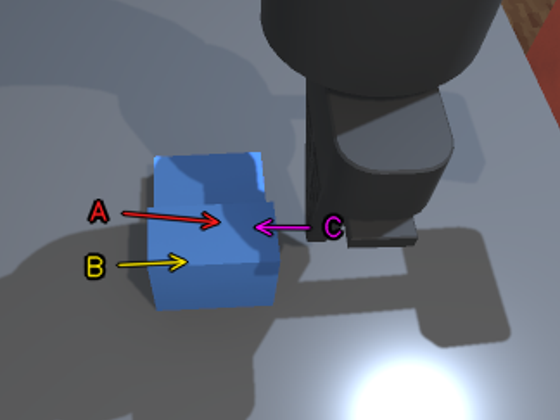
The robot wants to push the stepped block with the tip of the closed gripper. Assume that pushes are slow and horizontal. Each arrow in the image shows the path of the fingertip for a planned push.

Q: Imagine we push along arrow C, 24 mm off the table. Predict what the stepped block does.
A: It slides along with almost no turn.
